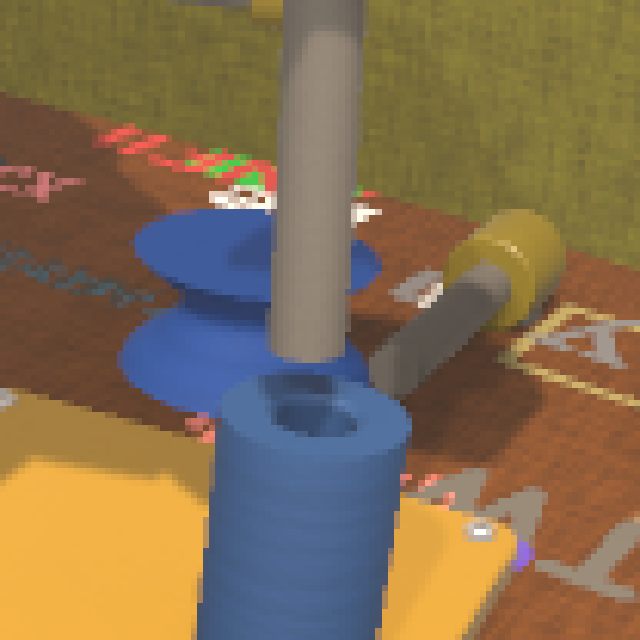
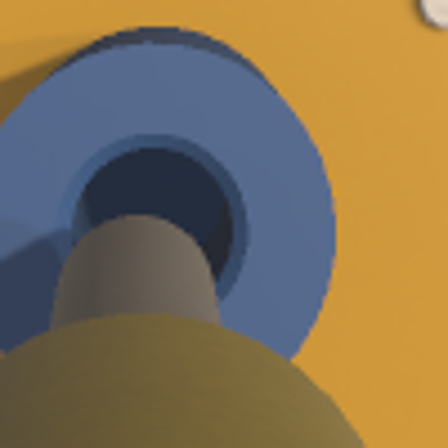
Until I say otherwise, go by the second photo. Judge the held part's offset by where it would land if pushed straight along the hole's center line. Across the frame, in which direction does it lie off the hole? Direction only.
left
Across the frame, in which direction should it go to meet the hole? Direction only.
right
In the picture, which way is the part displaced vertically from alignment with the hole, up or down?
Down
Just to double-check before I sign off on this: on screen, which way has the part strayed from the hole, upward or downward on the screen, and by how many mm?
Downward, 2.4 mm
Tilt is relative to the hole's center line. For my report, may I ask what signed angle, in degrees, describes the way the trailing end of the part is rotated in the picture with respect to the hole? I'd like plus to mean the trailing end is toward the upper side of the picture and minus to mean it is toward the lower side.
-3°
